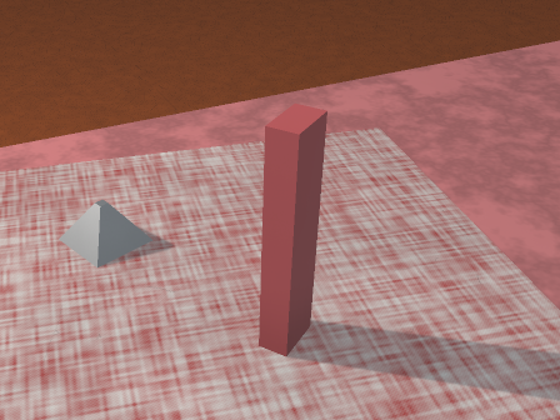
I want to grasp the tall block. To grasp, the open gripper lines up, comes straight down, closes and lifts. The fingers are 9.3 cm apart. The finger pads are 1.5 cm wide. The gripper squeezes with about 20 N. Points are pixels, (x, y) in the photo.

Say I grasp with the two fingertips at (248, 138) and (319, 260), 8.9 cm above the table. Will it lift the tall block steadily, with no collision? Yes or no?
No
